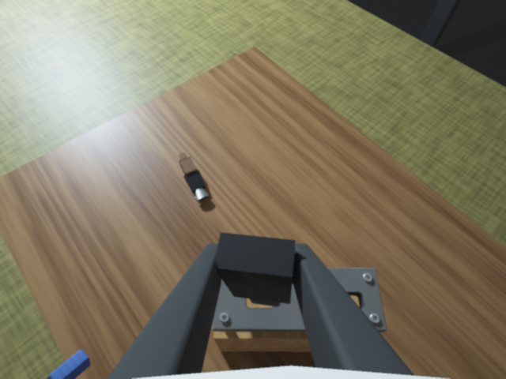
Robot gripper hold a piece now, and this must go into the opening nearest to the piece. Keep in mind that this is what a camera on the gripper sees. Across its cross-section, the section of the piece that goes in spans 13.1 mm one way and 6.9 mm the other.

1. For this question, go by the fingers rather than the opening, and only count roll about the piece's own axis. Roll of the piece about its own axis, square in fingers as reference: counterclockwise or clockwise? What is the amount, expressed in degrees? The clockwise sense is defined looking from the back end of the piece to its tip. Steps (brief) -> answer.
Across its tip, its midline runs from (252, 295) to (280, 299)
Square in the fingers, that would run from (252, 297) to (280, 297)
So it's rolled about 8° clockwise
=> Clockwise, 8°

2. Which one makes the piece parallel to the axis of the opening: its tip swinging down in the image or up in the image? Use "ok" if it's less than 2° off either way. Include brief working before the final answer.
Tip at (266, 297)
50 mm back along its center line: (258, 267)
If it were straight, that would be at (275, 259)
The difference has a component of 7.6 px down in the image
At about 3.09 px/mm, that's 7.6 / 3.09 = 2.5 mm
Its back end leans asin(2.5 / 50) = 3° that way, so its tip points up in the image
=> Down

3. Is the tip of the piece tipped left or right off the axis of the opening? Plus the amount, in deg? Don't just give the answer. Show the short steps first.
Tip at (266, 297)
50 mm back along its center line: (258, 267)
If it were straight, that would be at (275, 259)
The difference has a component of 17.1 px left
At about 3.18 px/mm, that's 17.1 / 3.18 = 5.4 mm
Its back end leans asin(5.4 / 50) = 6° that way, so its tip points right
=> Right, 6°

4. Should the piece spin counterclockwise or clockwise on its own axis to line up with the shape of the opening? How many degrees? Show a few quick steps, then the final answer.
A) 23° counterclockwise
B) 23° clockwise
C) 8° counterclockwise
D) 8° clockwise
Across its tip, its midline runs from (252, 295) to (280, 299)
Matched to the opening, that would run from (252, 297) to (280, 297)
So it's rolled about 8° clockwise
=> C

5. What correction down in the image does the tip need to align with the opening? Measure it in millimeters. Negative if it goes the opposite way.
-4.3

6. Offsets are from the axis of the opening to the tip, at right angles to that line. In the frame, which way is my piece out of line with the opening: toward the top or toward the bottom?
bottom
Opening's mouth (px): (260, 299)
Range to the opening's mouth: 18.3 cm
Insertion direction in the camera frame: [-0.03, 0.52, 0.86]
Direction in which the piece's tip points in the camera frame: [0.08, 0.47, 0.88]

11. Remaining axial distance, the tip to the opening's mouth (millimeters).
Unclear when looking along the axis: about 19 to 38 mm. A look from the side would help.
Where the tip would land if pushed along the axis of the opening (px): (263, 308)
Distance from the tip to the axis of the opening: 4.6 mm
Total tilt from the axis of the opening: 7°
